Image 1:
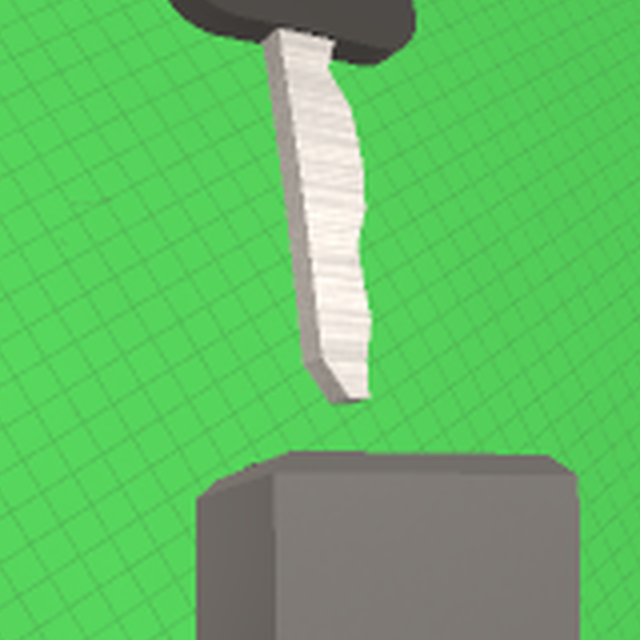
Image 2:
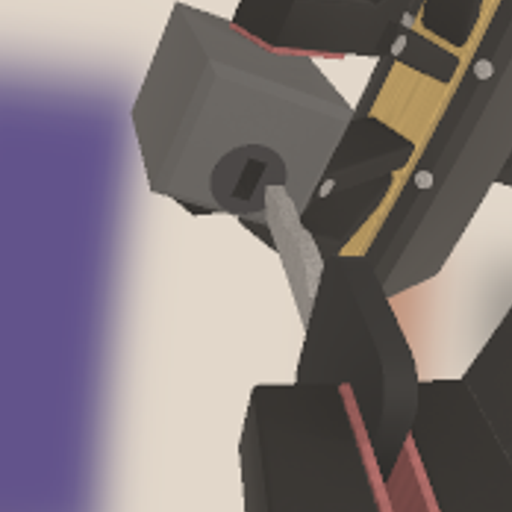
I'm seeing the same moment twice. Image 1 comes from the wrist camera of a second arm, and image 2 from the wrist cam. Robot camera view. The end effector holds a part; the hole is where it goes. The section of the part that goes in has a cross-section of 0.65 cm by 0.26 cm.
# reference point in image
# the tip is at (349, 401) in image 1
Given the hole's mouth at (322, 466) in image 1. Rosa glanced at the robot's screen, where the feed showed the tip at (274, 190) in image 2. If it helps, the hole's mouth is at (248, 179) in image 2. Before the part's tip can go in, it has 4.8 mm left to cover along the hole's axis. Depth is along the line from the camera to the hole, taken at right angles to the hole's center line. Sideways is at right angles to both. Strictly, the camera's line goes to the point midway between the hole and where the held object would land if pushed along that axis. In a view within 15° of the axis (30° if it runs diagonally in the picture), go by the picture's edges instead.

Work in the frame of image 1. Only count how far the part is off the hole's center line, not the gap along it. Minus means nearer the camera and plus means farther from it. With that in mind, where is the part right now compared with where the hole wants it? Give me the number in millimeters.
-2 mm

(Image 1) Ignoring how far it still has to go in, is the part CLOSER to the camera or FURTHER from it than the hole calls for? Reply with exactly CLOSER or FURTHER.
CLOSER

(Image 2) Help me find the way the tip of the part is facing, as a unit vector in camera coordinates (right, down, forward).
[0.00, -0.55, 0.83]

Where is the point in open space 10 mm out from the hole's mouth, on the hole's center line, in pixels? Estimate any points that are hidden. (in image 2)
(264, 212)

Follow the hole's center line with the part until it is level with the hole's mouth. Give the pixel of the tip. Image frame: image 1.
(351, 463)

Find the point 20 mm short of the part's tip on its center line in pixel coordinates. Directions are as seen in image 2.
(304, 268)

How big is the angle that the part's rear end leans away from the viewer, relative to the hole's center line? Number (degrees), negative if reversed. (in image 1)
1

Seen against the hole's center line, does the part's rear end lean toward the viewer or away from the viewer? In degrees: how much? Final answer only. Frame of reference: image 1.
Away, 1°

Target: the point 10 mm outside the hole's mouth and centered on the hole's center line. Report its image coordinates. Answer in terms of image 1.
(318, 340)

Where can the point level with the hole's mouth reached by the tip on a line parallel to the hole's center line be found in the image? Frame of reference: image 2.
(266, 175)

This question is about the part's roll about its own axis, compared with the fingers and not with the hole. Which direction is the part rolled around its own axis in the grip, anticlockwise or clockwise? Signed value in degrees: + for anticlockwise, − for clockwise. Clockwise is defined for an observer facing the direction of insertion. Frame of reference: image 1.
0

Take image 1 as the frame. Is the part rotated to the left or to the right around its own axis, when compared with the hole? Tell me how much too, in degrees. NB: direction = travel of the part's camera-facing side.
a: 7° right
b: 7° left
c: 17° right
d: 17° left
c

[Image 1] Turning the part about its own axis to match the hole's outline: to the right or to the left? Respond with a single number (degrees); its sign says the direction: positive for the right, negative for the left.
-17

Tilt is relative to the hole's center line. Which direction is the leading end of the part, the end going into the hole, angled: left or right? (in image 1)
right

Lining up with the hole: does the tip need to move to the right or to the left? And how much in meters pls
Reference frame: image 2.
Left, 0.003 m

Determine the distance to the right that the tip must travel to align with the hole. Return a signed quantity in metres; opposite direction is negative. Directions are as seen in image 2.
-0.003
